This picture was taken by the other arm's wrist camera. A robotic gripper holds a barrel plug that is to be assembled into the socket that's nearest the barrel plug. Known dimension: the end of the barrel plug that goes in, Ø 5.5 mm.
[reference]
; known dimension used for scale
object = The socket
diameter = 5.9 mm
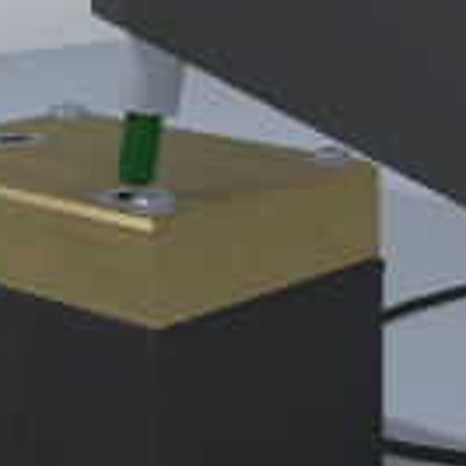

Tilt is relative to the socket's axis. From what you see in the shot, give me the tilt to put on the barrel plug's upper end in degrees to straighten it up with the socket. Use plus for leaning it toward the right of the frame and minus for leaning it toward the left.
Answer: -11°
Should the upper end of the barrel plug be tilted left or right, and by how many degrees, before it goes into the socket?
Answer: Left, 11 degrees
